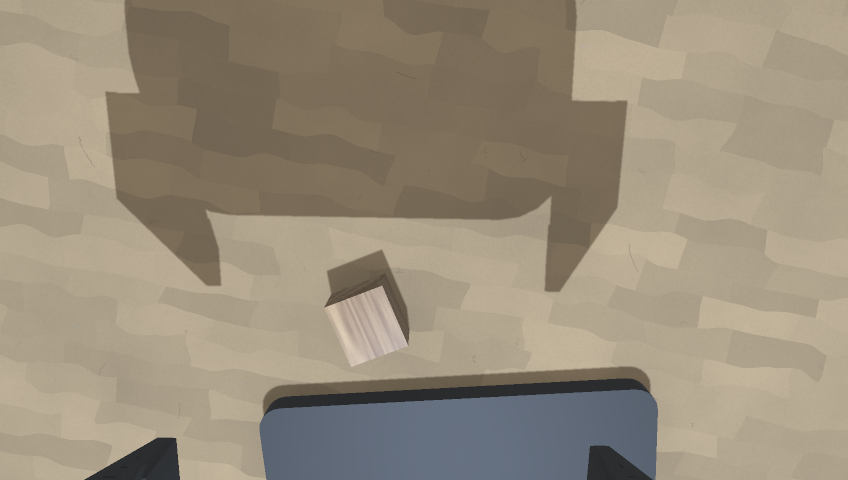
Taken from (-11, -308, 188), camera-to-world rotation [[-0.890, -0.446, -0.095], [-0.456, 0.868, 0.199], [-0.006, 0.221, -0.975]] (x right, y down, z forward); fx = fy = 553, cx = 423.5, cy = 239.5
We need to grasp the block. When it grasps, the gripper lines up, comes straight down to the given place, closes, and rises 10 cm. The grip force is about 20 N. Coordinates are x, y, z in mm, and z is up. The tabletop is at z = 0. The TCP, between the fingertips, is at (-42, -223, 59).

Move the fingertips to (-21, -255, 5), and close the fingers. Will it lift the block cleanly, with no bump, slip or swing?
No.

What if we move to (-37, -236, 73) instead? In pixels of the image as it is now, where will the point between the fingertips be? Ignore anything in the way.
(384, 448)

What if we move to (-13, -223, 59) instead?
(282, 417)

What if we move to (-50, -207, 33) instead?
(389, 462)

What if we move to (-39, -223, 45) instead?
(379, 429)
